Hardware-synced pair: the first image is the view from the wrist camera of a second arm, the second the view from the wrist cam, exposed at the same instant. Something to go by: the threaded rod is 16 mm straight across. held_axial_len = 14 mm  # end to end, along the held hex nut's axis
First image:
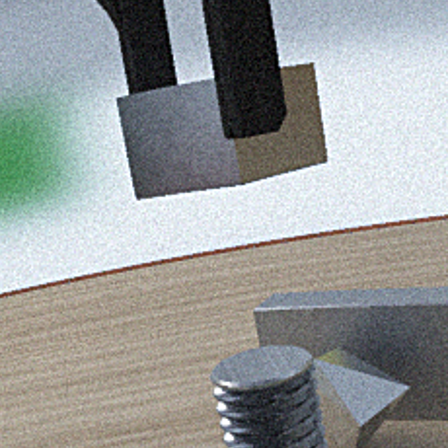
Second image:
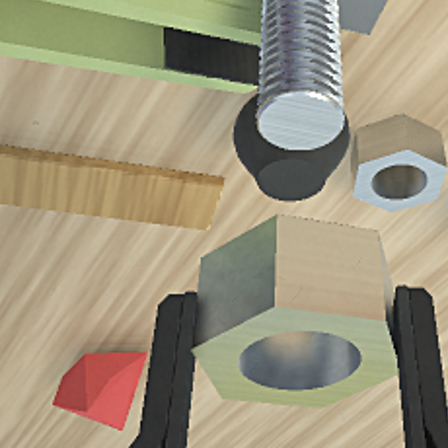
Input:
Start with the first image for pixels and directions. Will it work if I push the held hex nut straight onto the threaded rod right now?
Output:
Yes. It's lined up and straight, so push it straight on.
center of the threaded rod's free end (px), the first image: [260, 363]
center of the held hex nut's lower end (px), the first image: [226, 175]
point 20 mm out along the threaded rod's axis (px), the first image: [236, 232]
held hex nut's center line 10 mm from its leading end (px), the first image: [214, 105]
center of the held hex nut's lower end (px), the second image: [300, 270]
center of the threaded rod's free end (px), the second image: [300, 123]
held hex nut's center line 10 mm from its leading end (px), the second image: [300, 336]
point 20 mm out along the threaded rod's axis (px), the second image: [300, 222]
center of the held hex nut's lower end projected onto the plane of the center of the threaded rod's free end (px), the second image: [300, 123]
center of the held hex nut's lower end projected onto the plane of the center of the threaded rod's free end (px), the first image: [260, 363]
